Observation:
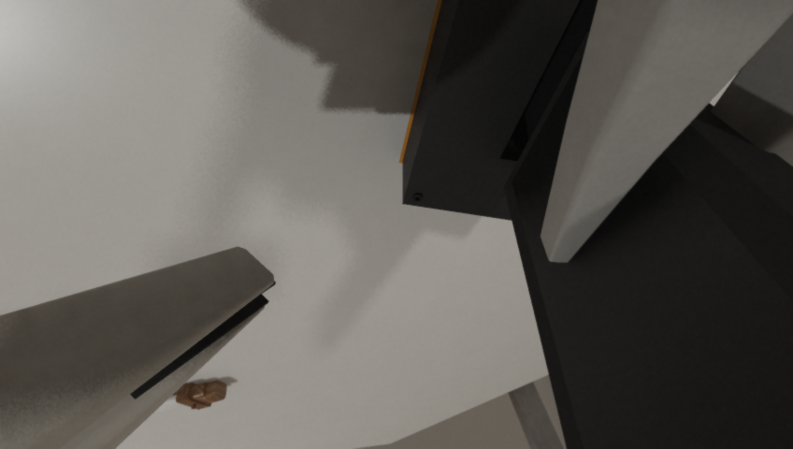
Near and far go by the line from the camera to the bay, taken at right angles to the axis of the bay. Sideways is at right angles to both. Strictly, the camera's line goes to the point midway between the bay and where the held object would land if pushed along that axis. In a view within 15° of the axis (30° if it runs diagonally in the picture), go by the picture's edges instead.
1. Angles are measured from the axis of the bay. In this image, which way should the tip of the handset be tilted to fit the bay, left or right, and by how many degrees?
Left, 2 degrees
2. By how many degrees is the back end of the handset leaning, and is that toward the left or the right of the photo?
2°, toward the left.
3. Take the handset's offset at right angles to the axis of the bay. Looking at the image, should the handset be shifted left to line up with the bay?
No
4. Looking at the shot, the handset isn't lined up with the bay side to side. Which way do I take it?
Right
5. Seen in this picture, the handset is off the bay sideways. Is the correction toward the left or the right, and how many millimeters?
Toward the right, 5.9 mm
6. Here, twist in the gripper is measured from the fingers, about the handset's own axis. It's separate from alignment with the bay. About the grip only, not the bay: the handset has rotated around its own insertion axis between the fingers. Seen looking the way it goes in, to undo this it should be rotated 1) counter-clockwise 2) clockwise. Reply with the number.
1
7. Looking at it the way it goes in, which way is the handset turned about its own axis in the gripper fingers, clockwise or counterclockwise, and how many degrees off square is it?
8° clockwise
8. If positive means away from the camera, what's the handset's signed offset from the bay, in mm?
+4.6 mm
